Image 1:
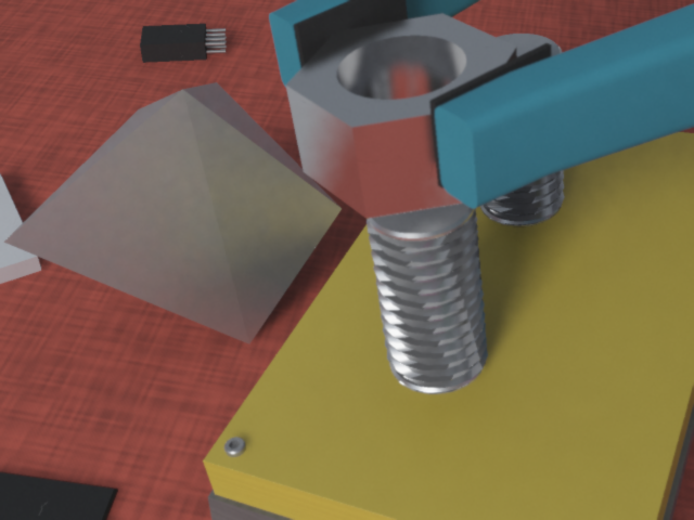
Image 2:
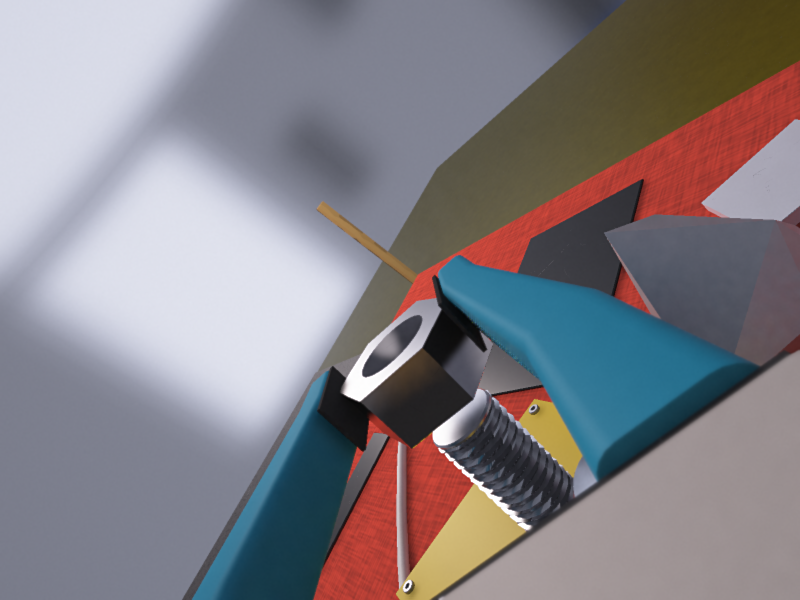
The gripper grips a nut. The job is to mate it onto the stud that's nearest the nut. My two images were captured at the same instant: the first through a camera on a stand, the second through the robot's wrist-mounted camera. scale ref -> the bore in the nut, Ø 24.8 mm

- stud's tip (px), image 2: [459, 416]
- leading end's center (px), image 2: [437, 390]
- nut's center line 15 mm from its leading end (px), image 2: [403, 357]
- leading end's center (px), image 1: [411, 155]
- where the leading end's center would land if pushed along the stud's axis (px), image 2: [461, 414]
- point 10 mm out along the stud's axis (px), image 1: [414, 162]

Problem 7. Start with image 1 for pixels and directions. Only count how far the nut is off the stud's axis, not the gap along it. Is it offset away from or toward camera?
Away

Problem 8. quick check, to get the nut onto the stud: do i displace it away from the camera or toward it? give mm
toward the camera, 0.8 mm
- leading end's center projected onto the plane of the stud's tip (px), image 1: [416, 199]

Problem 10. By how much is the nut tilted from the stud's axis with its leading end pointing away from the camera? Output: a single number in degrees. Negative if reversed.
0

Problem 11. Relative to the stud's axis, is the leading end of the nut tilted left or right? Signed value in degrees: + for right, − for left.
0
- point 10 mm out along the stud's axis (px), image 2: [437, 395]
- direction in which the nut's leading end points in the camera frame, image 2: [0.69, 0.69, 0.23]
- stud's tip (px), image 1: [419, 201]
